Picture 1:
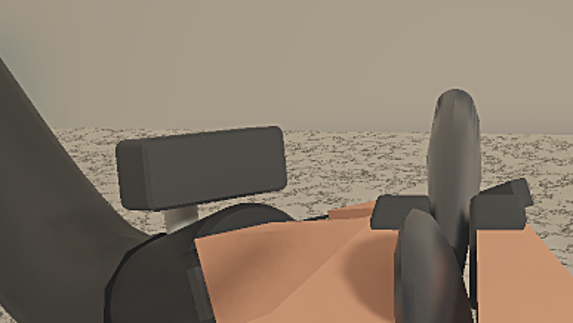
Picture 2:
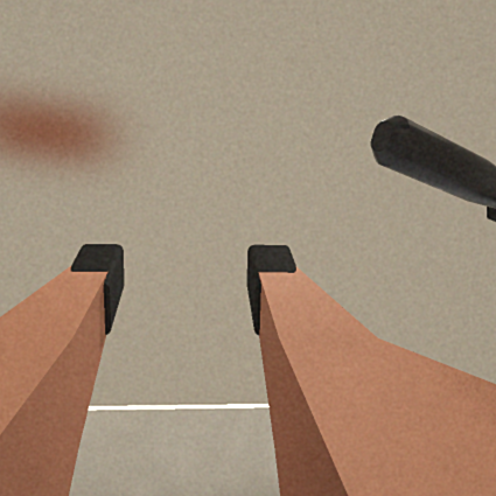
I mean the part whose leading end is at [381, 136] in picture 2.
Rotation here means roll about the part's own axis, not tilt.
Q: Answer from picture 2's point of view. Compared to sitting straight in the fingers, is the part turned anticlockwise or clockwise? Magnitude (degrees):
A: 17° clockwise

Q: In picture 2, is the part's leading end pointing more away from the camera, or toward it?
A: toward

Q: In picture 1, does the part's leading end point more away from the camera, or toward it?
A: away

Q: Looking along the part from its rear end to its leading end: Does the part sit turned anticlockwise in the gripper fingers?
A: yes

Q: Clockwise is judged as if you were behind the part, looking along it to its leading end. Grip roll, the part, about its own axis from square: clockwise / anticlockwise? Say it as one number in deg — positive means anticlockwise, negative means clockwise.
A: 17
